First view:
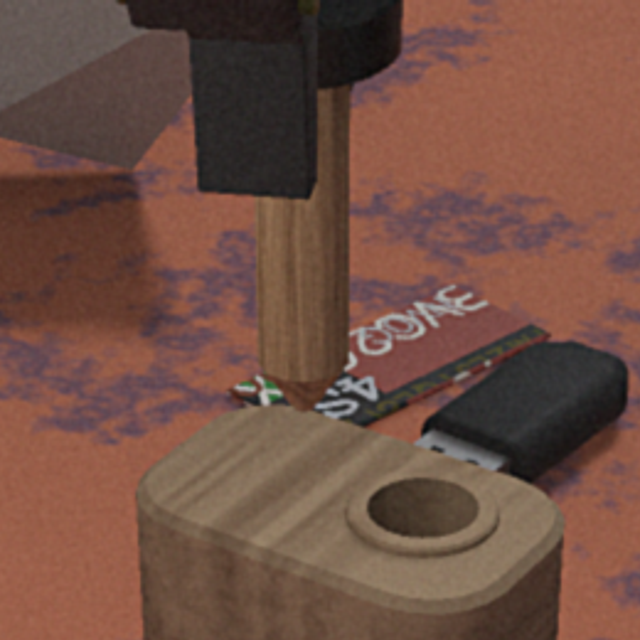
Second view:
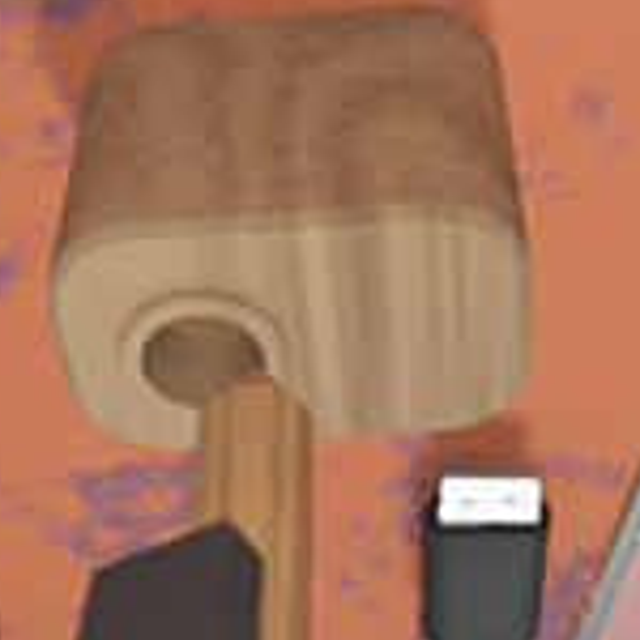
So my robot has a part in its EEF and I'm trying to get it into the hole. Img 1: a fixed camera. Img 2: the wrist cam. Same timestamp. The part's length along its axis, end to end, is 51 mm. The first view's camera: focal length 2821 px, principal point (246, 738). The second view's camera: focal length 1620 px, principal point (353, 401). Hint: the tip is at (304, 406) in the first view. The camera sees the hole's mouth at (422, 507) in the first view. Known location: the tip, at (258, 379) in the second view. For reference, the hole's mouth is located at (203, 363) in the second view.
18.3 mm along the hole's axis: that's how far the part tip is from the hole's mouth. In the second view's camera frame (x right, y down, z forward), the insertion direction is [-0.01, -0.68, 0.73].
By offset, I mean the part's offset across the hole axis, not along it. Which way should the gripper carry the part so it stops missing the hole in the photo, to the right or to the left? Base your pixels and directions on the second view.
It should carry it to the left.

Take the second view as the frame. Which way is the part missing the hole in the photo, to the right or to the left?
It's missing it to the right.

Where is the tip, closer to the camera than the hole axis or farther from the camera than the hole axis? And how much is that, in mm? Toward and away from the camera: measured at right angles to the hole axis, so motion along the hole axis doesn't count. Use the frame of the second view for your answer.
15 mm closer

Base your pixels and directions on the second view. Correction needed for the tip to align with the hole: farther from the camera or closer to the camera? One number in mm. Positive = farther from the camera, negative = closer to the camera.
15

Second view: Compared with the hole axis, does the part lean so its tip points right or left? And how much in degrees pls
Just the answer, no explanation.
0 degrees
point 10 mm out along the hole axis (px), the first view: (424, 436)
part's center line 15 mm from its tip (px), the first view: (303, 290)
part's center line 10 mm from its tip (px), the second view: (254, 454)
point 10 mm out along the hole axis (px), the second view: (198, 427)
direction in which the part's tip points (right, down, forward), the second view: [-0.01, -0.68, 0.73]
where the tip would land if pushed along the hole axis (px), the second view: (263, 259)
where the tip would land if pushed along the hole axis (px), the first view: (305, 539)
